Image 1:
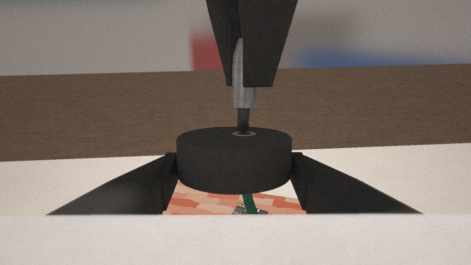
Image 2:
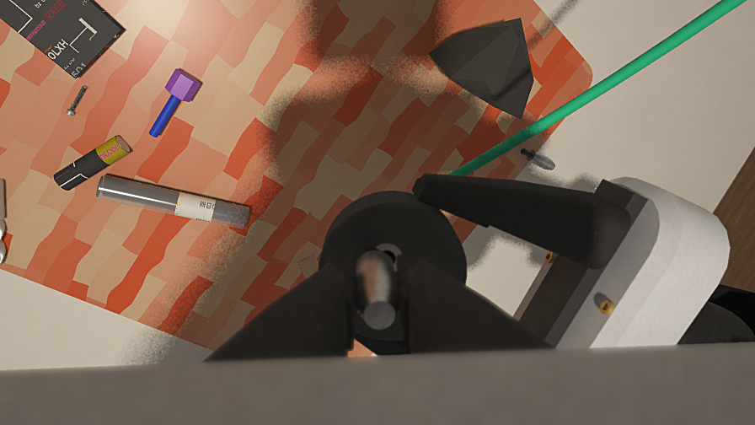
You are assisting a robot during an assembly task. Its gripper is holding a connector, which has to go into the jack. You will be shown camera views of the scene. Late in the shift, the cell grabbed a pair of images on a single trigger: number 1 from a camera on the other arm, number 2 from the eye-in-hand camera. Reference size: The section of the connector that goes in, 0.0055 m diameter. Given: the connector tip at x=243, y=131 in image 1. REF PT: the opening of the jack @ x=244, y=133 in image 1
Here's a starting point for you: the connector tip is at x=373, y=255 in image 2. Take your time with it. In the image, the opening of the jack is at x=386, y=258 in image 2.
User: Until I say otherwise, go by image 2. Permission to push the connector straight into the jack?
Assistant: No. Shift the connector 4.0 mm right and 1.6 mm away from the camera. Then guide it straight in.
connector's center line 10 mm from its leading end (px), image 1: x=243, y=108
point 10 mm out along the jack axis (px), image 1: x=244, y=110
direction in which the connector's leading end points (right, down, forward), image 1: [-0.03, 0.98, 0.20]
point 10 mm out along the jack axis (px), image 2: x=387, y=271
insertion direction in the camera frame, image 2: [-0.01, -0.28, 0.96]
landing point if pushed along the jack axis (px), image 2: x=373, y=254
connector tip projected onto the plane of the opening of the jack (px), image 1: x=243, y=131
